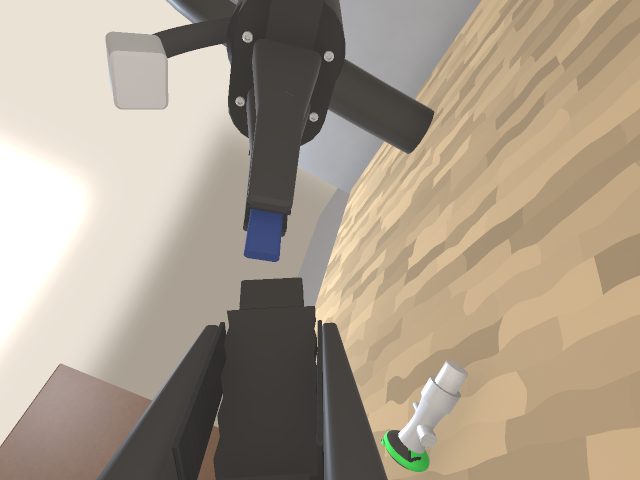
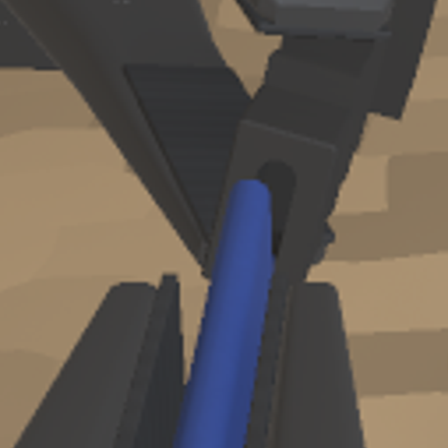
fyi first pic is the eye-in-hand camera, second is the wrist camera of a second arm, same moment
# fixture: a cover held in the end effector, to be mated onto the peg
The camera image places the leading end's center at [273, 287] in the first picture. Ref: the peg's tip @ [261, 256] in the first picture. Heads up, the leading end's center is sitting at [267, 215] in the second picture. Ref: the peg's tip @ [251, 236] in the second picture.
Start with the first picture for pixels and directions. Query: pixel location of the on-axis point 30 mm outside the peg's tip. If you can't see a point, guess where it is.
[251, 340]
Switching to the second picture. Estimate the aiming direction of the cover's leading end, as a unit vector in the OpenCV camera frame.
[-0.10, 0.32, -0.94]
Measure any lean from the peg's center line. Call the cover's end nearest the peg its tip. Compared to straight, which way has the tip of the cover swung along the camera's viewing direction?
Toward the camera
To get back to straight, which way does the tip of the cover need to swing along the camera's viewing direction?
Away from the camera
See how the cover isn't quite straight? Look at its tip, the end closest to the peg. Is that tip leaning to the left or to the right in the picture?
Left
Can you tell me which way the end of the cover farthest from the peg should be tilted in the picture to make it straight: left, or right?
Left
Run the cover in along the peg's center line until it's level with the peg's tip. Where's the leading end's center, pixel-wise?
[256, 279]
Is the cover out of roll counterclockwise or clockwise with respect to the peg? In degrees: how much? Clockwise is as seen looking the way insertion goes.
Counterclockwise, 14 degrees
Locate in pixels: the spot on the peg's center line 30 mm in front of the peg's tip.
[279, 87]
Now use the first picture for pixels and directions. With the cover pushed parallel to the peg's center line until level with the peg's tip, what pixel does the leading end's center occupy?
[275, 258]
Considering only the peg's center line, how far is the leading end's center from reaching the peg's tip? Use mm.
11.2 mm
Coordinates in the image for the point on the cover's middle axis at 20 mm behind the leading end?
[272, 352]
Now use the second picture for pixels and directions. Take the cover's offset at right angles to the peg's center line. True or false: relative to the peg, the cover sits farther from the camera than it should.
True
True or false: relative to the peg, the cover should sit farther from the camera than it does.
False
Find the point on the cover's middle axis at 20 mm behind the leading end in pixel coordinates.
[306, 133]
